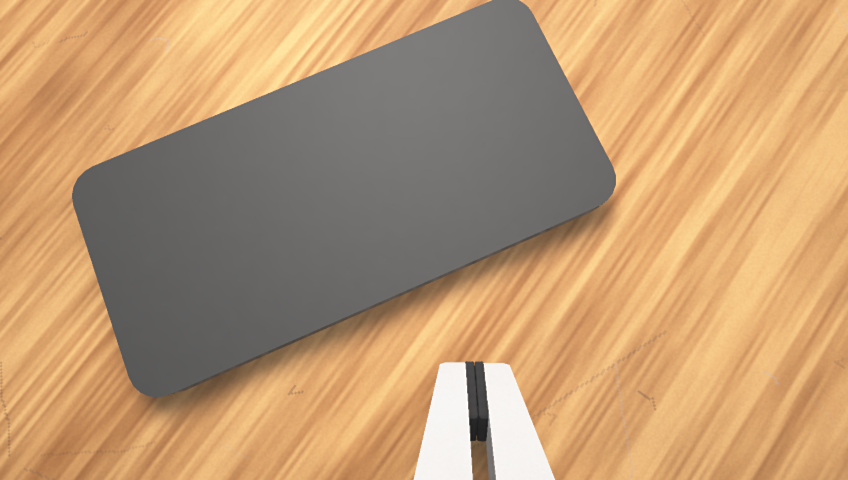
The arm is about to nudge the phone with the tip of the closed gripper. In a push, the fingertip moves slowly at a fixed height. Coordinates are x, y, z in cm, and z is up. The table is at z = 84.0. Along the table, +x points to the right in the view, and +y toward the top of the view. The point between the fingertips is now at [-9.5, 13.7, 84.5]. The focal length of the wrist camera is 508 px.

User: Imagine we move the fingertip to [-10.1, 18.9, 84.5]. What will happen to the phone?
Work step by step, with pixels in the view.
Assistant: The push goes from [473, 372] to [451, 188].
In the view, it goes mostly up.
The center of mass is at [343, 189].
The push's line passes right of the center of mass.
Pushing up, right of the center of mass, turns it counterclockwise.
Answer: It slides, and turns counterclockwise by about 20° (seen from above).

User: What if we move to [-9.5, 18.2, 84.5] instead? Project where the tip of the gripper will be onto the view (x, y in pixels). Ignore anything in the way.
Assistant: [471, 211]
